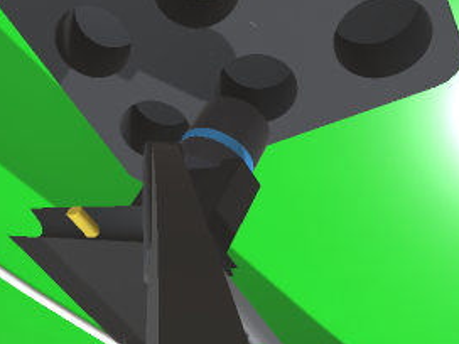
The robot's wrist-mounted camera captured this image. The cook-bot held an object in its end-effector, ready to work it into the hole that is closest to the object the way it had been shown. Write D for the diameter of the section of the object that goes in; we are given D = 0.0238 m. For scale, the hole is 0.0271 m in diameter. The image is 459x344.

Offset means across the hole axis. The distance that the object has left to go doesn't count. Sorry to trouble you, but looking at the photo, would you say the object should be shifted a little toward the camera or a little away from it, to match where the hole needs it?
toward
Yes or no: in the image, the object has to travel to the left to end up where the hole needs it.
No
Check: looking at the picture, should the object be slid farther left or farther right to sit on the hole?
Farther right
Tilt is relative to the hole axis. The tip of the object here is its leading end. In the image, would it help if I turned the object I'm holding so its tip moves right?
No
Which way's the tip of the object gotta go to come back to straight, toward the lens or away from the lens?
Away
